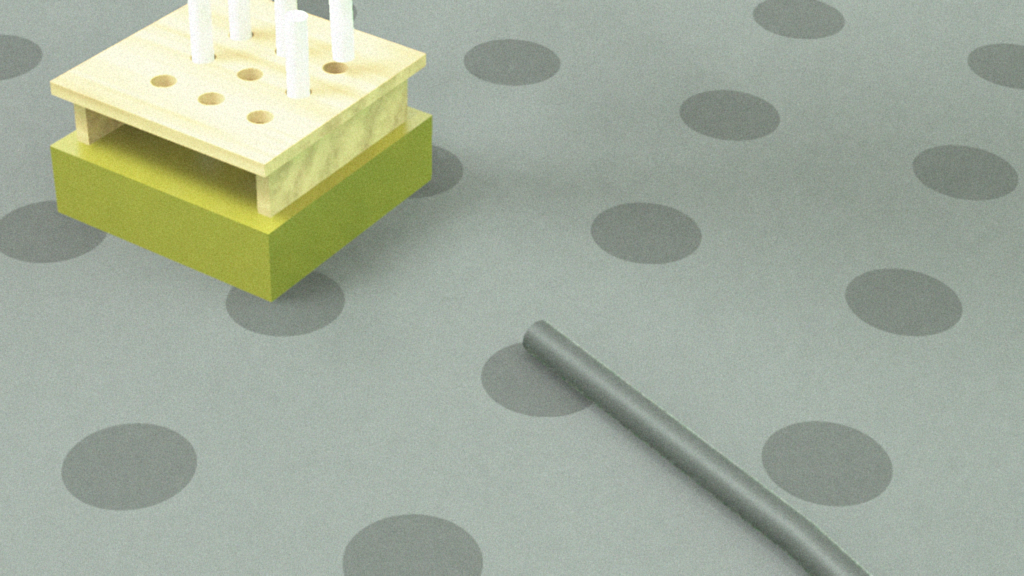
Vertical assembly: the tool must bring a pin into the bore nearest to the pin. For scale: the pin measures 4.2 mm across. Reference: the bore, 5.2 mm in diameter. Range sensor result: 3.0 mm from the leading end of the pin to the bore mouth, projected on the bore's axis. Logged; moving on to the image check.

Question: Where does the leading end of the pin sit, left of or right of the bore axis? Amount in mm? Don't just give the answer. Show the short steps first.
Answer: Bottom at [344, 57], bore at [335, 67]
Gap along the axis ≈ 3.0 mm
Pushed straight in, it lands at [344, 70]
Its miss has a component of 8.8 px right
Scale that way ≈ 5.13 px/mm
Offset = 8.8 / 5.13 = 1.7 mm
So: 1.7 mm right
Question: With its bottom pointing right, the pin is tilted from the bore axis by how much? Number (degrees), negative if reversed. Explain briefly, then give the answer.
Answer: Bottom at [344, 57]
10 mm back along its center line: [341, 9]
If it were straight, that would be at [343, 11]
The difference has a component of 2.0 px left
At about 5.23 px/mm, that's 2.0 / 5.23 = 0.4 mm
Its back end leans asin(0.4 / 10) = 2° that way, so its bottom points right
So: 2
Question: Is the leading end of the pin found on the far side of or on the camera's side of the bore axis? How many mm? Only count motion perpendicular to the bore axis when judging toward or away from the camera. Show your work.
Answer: Bottom at [344, 57], bore at [335, 67]
Gap along the axis ≈ 3.0 mm
Pushed straight in, it lands at [344, 70]
Its miss has a component of 3.0 px towards the camera
Scale that way ≈ 2.47 px/mm
Offset = 3.0 / 2.47 = 1.2 mm
So: 1.2 mm to the camera's side
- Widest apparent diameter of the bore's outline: 26 px
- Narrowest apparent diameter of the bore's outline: 13 px
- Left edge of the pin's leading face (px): [333, 57]
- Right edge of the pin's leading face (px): [354, 57]
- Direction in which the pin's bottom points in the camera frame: [0.01, 0.85, 0.52]
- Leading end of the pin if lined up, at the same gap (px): [335, 54]
